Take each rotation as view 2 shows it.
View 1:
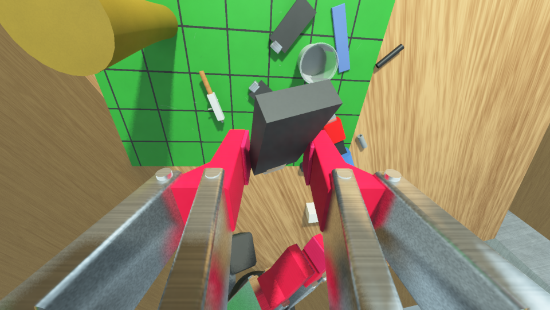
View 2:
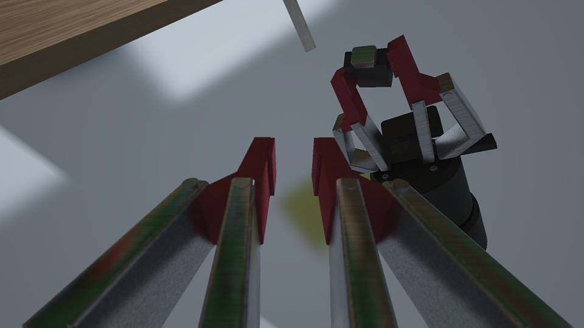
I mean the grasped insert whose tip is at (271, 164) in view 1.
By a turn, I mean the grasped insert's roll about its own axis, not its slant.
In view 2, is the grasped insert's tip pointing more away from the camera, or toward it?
Toward
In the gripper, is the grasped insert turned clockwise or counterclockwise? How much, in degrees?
Clockwise, 22°
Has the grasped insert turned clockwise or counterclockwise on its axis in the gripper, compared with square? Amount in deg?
Clockwise, 22°
